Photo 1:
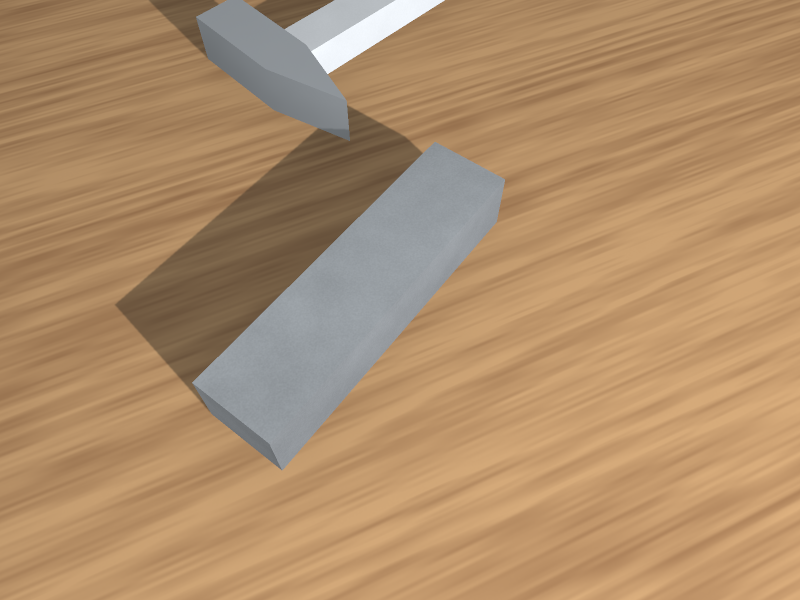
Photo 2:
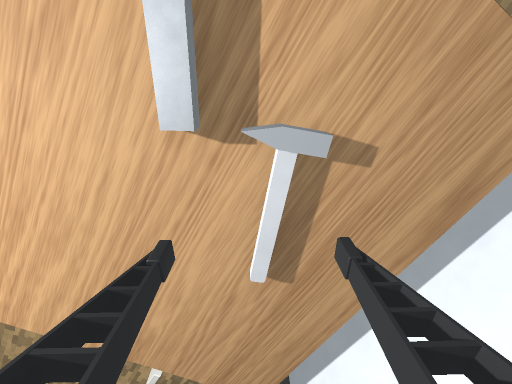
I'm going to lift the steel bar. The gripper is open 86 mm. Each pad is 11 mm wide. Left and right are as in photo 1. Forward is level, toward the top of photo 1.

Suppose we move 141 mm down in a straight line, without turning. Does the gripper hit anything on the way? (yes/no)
no
